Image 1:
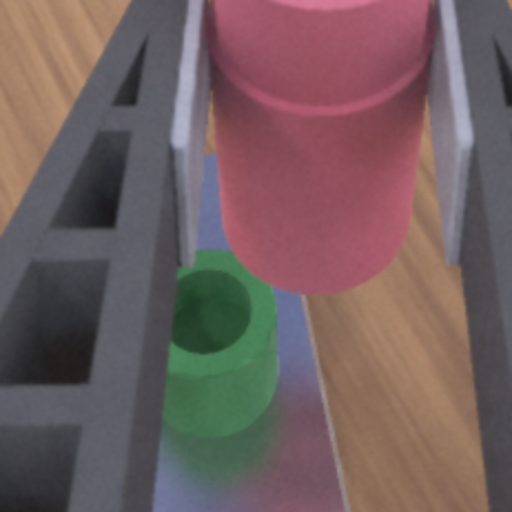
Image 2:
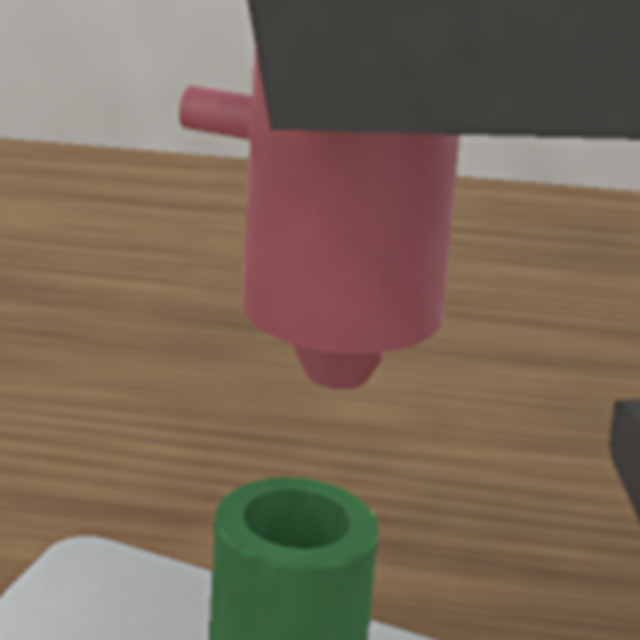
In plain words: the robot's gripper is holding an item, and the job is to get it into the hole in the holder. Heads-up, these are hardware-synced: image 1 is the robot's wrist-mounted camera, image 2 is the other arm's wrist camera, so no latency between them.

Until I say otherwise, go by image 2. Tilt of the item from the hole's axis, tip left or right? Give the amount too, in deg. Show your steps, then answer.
Tip at [337, 374]
20 mm back along its center line: [347, 222]
If it were straight, that would be at [349, 222]
The difference has a component of 1.5 px left
At about 8.59 px/mm, that's 1.5 / 8.59 = 0.2 mm
Its top leans asin(0.2 / 20) = 1° that way, so its tip points right
Answer: Right, 1 degree
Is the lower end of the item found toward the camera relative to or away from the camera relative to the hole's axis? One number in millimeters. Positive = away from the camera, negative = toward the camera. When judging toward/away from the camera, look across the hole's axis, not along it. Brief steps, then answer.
Image 2: tip at [337, 374], hole at [296, 518]
Image 1: tip at [316, 242], hole at [206, 310]
Let g be the gap along the axis, d the offset away from image 2's camera, and s the offset to the right in image 2
s ≈ 3.4 mm
In image 2 it looks 17.5 mm out along the axis: 0.84 g + 0.54 d - 0.01 s = 17.5
In image 1 it looks 15.2 mm across the axis (right is positive): 0.94 d + 0.35 s = 15.2
Solving: g = 11.3 mm, d = 14.9 mm
Answer: 14.9
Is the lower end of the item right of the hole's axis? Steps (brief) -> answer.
Tip at [337, 374], hole at [296, 518]
Gap along the axis ≈ 11.3 mm
Pushed straight in, it lands at [330, 455]
Its miss has a component of 28.9 px right
Scale that way ≈ 8.4 px/mm
Offset = 28.9 / 8.4 = 3.4 mm
Answer: Yes
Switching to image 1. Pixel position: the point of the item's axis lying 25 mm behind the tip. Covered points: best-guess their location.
[318, 140]
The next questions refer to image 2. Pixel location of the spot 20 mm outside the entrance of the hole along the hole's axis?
[308, 364]
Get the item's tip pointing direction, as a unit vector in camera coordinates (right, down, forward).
[-0.02, 0.94, 0.35]
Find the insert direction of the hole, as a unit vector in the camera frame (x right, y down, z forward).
[-0.03, 0.94, 0.35]
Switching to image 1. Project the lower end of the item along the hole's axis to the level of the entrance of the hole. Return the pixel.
[314, 280]
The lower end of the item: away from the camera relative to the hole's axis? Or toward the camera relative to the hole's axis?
Away
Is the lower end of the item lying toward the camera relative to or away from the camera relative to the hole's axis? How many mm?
Away, 3.4 mm
